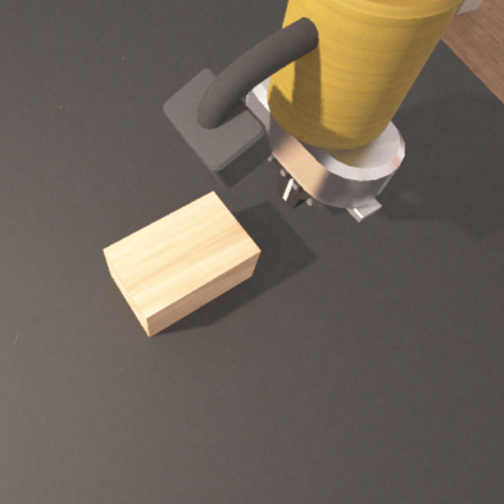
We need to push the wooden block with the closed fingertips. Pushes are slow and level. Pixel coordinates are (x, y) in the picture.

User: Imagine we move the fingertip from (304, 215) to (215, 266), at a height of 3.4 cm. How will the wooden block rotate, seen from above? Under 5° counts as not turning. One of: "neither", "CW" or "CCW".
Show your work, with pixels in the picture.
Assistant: In the picture, it goes mostly left.
The center of mass is at (181, 263). Projected to the push's height, it's at (181, 254).
The push's line passes below the center of mass.
Pushing left, below the center of mass, turns it clockwise.
Answer: CW
